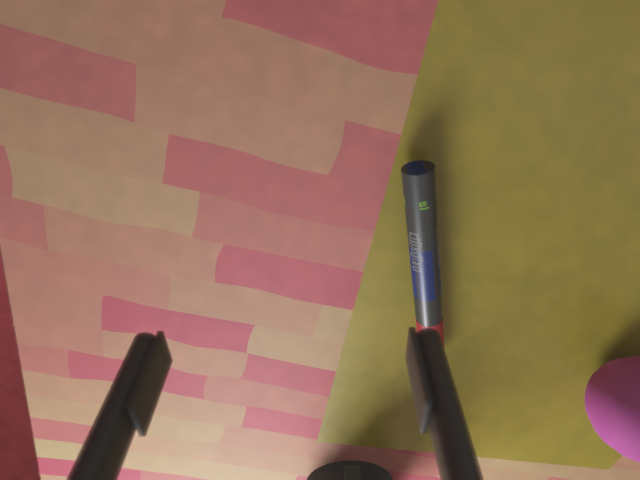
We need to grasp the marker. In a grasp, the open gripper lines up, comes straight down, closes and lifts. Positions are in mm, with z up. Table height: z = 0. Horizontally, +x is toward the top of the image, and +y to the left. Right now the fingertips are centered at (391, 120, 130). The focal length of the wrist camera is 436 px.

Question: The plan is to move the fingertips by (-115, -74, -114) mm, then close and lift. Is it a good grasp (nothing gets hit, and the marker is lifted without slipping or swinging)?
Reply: No.

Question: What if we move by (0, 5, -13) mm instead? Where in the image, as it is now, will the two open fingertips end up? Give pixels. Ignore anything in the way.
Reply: (161, 308) and (377, 305)

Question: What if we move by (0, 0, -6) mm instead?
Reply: (174, 324) and (401, 321)

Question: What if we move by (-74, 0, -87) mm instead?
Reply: (249, 315) and (361, 313)

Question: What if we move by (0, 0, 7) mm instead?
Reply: (158, 371) and (412, 367)

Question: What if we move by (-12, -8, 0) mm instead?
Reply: (208, 378) and (432, 375)

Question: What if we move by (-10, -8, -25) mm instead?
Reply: (226, 303) and (415, 300)
